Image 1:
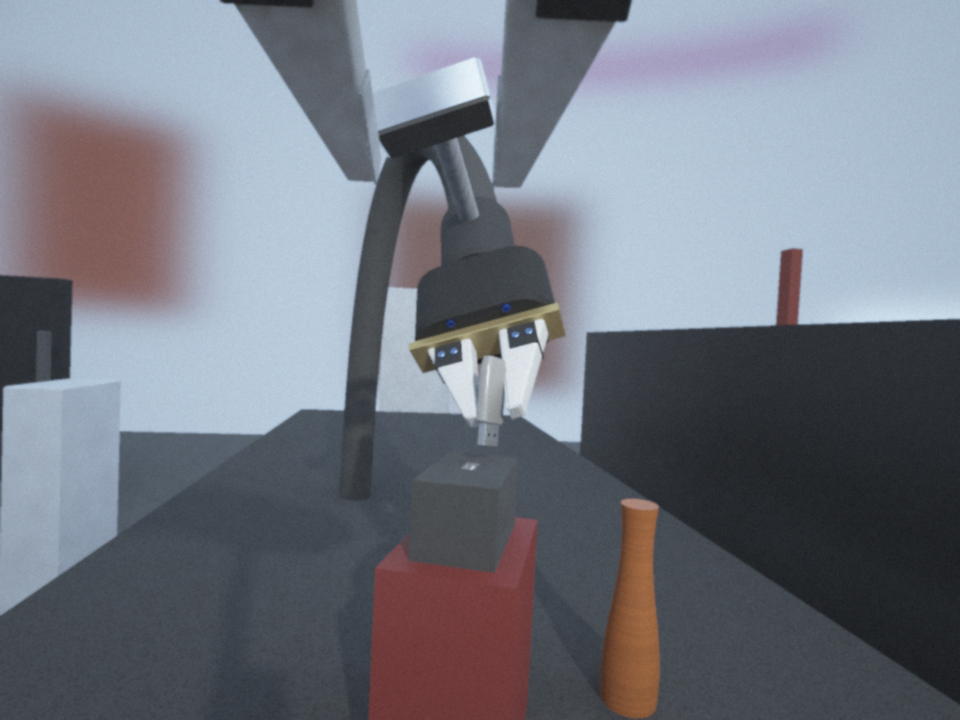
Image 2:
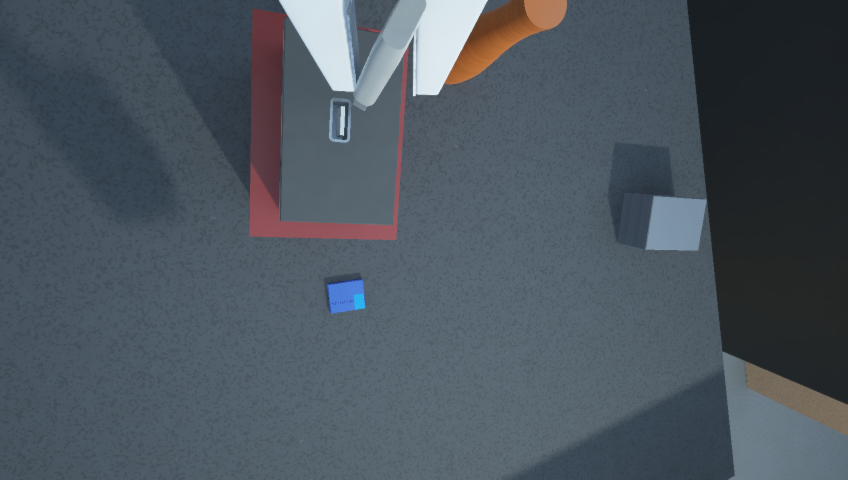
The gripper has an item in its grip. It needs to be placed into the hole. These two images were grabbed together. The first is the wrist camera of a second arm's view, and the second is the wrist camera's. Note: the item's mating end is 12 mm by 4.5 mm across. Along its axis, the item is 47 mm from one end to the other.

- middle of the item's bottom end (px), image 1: (487, 445)
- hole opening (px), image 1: (470, 466)
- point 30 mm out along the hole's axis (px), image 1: (473, 407)
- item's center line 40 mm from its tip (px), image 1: (493, 370)
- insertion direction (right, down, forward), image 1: [-0.05, 1.00, 0.03]
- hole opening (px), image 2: (340, 120)
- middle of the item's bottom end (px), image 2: (366, 92)
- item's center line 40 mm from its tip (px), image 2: (397, 33)
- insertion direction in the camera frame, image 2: [-0.31, -0.17, 0.94]
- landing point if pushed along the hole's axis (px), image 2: (361, 96)
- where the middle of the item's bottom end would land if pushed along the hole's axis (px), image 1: (486, 463)
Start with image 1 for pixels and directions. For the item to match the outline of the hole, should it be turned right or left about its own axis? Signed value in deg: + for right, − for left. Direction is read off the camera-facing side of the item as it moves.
26
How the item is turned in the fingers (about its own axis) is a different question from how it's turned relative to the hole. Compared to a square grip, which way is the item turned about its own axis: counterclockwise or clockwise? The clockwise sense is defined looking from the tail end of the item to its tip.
clockwise
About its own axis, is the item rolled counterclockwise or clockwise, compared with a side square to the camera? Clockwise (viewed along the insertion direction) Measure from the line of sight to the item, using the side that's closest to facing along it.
clockwise
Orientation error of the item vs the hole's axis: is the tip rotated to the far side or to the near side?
near side
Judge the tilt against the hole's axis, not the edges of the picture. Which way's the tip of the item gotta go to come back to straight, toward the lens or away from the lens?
Away
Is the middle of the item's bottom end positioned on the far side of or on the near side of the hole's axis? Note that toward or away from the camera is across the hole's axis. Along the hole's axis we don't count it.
far side
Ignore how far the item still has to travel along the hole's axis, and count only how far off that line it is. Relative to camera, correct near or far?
Near
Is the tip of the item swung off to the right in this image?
No.
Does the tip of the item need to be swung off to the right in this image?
Yes.
